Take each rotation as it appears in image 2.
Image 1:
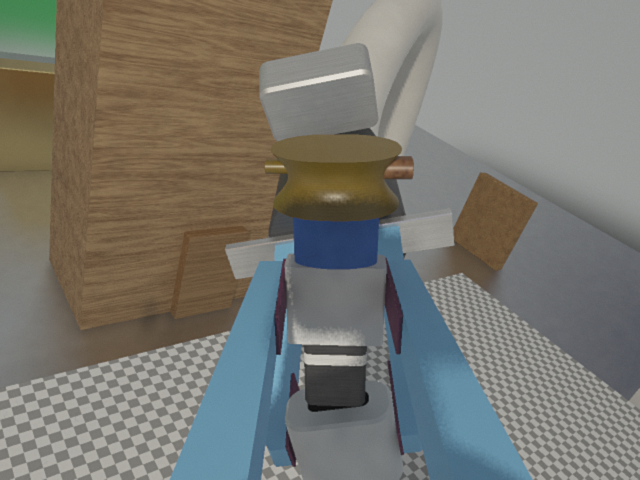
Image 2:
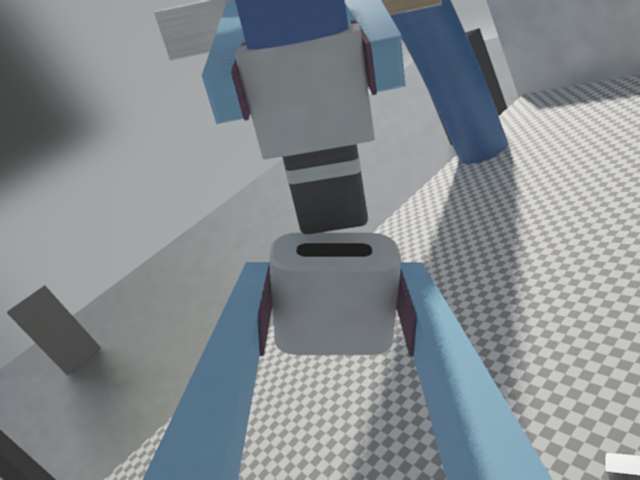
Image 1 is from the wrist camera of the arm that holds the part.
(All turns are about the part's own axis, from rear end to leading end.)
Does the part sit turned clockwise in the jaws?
yes
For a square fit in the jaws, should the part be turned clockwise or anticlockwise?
anticlockwise
